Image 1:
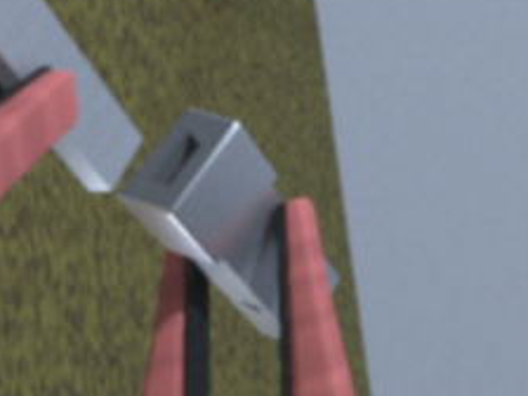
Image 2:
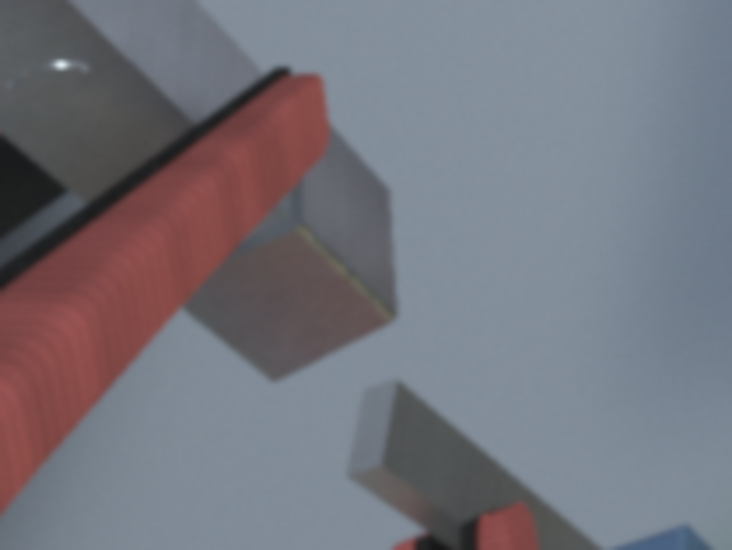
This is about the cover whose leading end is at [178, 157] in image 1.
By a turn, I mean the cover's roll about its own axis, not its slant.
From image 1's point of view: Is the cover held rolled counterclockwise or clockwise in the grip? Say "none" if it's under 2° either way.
Clockwise

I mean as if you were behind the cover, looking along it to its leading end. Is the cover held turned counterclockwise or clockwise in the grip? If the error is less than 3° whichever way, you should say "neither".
Counterclockwise

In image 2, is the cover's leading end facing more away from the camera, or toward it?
Away

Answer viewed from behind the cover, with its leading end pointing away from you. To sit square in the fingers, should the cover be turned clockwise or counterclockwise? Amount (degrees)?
31° clockwise

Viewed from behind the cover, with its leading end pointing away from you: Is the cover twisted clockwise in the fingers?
No
